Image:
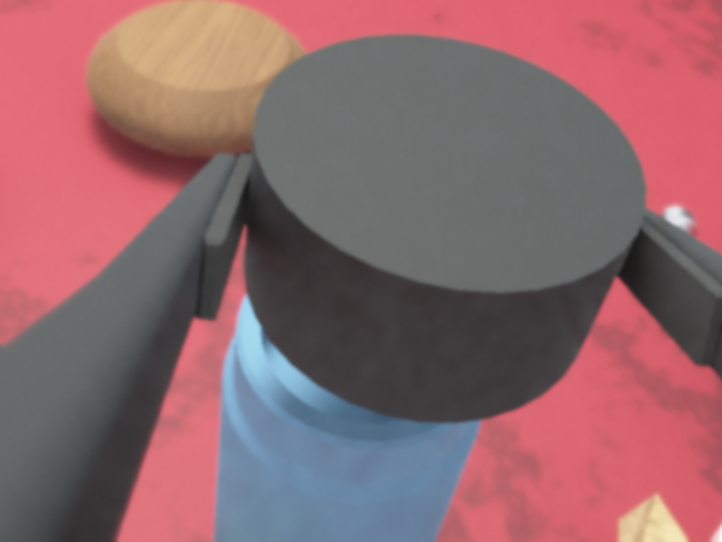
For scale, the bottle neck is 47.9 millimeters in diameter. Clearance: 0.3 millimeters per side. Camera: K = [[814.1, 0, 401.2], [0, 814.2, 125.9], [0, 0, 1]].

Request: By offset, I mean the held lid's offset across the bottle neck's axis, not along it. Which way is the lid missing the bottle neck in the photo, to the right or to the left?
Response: It's missing it to the right.

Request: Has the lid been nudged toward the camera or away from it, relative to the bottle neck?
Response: Toward it

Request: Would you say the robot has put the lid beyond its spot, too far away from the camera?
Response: No
